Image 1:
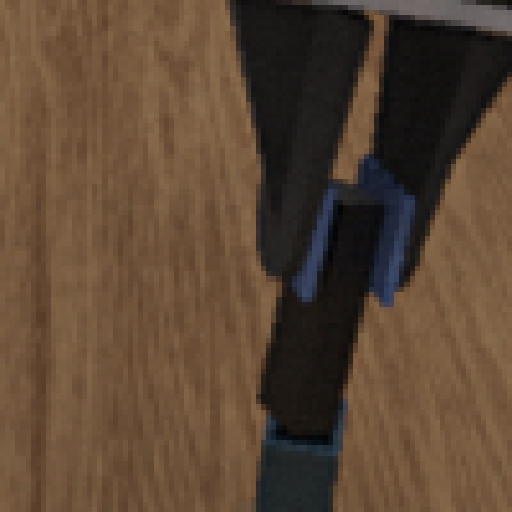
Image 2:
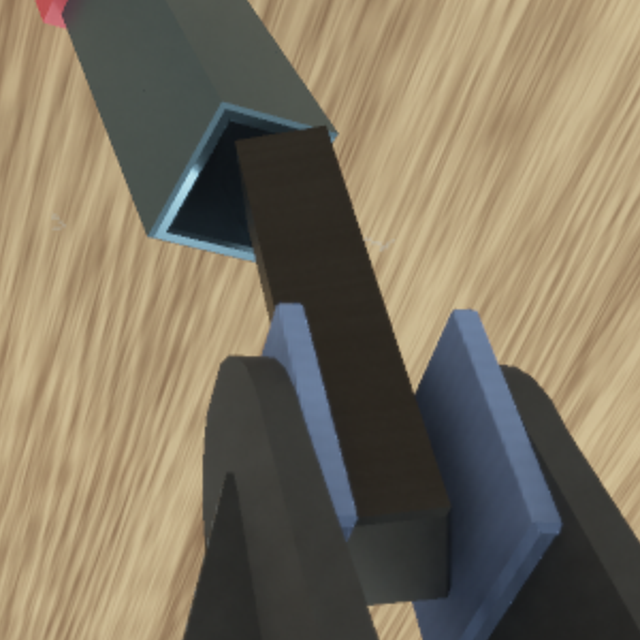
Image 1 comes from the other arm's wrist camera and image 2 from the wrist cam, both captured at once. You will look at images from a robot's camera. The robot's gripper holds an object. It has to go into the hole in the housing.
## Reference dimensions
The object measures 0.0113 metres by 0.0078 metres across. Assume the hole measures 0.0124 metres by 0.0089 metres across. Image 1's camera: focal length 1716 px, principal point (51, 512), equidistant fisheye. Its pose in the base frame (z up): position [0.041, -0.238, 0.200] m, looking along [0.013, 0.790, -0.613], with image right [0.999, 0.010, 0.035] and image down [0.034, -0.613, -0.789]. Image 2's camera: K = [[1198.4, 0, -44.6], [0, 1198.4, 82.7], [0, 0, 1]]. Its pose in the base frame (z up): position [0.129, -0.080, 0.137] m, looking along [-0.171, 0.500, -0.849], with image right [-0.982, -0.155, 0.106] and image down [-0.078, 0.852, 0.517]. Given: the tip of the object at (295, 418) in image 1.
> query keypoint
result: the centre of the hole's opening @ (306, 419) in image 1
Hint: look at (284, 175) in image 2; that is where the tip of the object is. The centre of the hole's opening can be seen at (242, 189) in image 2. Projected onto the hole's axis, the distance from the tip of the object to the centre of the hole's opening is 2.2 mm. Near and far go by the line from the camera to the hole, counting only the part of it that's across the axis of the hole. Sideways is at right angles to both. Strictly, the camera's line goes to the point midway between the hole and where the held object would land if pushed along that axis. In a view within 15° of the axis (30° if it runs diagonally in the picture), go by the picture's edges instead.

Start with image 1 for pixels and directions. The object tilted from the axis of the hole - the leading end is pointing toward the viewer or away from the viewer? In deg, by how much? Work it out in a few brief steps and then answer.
If it were straight, the object would be seen about 56° from end-on
It's seen about 66° from end-on
Its tail end leans 66 - 56 = 10° away from the viewer, so its leading end points toward the viewer
Answer: 10 degrees toward
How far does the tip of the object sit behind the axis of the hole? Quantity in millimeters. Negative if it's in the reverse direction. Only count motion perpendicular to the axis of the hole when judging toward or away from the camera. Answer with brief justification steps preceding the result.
Image 1: leading end at (295, 418), hole at (306, 419)
Image 2: leading end at (284, 175), hole at (242, 189)
Let g be the gap along the axis, d the offset away from image 1's camera, and s the offset to the right in image 1
s ≈ -1.7 mm
In image 1 it looks -0.2 mm out along the axis: 0.83 g + 0.56 d = -0.2
In image 2 it looks 3.8 mm across the axis (right is positive): -0.75 d - 0.66 s = 3.8
Solving: g = 2.2 mm, d = -3.6 mm
Answer: -3.6
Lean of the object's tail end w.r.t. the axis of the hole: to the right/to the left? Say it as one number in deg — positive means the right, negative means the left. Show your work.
Leading end at (295, 418)
30 mm back along its center line: (335, 234)
If it were straight, that would be at (319, 246)
The difference has a component of 14.6 px to the right
At about 6.93 px/mm, that's 14.6 / 6.93 = 2.1 mm
Its tail end leans asin(2.1 / 30) = 4° that way, so its leading end points to the left
Answer: +4
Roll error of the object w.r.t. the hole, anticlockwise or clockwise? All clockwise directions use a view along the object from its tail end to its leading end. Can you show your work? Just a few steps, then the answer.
Across its leading end, its midline runs from (273, 420) to (316, 417)
Matched to the hole, that would run from (270, 413) to (320, 424)
So it's rolled about 35° anticlockwise
Answer: anticlockwise
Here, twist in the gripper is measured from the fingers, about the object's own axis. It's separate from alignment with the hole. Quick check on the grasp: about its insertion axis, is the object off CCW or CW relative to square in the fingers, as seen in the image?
CCW
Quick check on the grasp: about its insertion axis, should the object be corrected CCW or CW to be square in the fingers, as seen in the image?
CW
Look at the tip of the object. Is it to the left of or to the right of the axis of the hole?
left
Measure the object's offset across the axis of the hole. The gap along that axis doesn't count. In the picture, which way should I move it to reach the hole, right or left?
right
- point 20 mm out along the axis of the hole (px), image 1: (322, 308)
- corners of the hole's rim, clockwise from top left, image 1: (282, 393), (337, 401), (331, 446), (273, 437)
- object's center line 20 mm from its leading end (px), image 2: (334, 357)
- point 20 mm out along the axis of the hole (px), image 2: (322, 341)
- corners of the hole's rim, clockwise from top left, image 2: (231, 123), (316, 146), (253, 250), (170, 230)
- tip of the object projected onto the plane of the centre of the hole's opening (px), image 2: (276, 161)
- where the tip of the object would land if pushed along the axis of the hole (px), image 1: (293, 430)
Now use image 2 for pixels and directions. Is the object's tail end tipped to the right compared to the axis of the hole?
no
